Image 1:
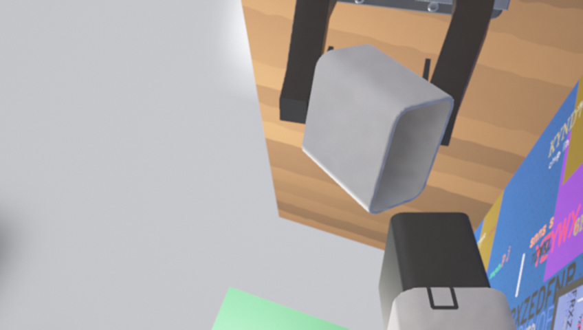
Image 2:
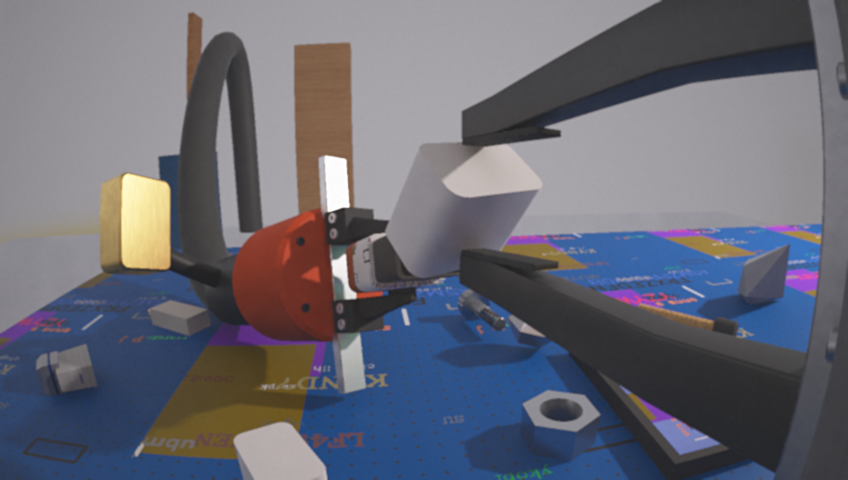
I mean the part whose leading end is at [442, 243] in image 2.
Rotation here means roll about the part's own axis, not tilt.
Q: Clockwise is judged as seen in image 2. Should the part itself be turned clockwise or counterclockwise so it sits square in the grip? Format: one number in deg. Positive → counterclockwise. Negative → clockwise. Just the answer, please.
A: -9
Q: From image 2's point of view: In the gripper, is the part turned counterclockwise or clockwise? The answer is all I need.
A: Counterclockwise
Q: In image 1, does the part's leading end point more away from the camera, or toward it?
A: Toward
